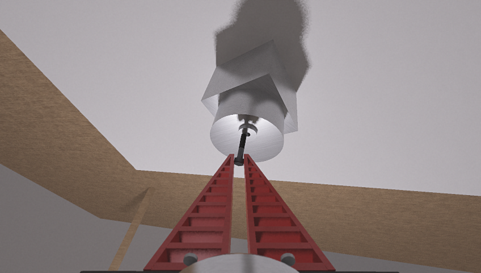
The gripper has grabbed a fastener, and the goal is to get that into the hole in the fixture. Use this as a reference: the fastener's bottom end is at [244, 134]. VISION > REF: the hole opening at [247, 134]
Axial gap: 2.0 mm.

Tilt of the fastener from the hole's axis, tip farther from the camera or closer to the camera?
Closer
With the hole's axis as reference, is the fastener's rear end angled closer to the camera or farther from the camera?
Farther
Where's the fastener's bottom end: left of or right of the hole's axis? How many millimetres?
3.2 mm left
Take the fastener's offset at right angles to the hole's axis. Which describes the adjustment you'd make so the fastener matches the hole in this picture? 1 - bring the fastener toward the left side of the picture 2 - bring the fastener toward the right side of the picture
2
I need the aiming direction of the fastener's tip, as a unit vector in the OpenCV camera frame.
[0.17, -0.82, 0.55]
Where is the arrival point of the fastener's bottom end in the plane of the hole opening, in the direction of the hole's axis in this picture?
[244, 133]
